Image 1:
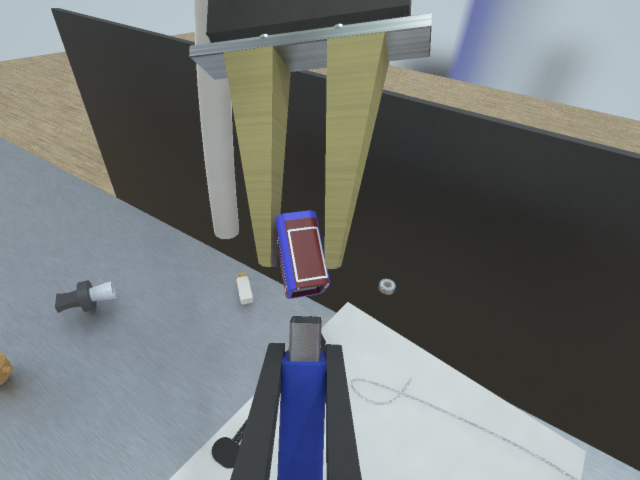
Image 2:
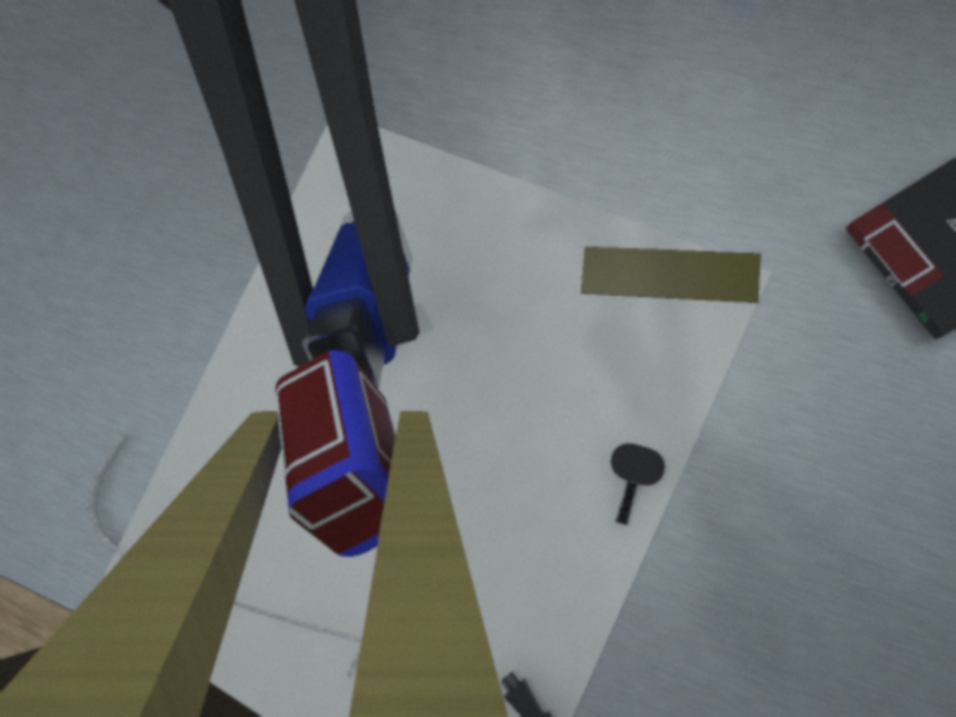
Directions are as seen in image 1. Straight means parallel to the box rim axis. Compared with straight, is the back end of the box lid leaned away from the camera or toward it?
Away from the camera

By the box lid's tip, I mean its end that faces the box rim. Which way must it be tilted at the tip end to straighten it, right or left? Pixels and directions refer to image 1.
left

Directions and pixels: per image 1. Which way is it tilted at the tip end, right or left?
right
